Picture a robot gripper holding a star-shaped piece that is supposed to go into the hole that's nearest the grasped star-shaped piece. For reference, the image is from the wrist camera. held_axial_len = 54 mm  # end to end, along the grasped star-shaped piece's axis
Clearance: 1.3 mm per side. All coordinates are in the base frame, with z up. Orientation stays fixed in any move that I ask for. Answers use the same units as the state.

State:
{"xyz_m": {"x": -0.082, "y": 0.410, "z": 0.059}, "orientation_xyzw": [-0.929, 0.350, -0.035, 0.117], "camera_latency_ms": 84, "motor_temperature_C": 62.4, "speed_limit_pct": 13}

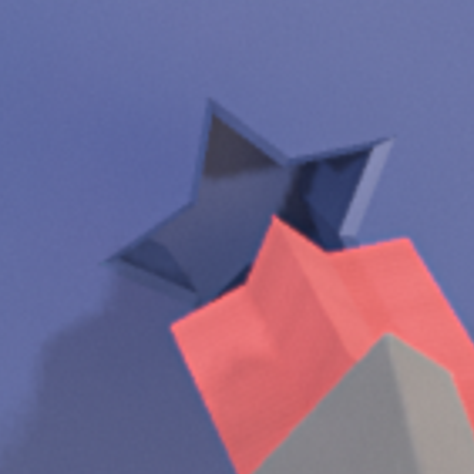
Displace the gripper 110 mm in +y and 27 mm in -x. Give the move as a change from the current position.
{"x": -0.027, "y": 0.110, "z": 0.000}
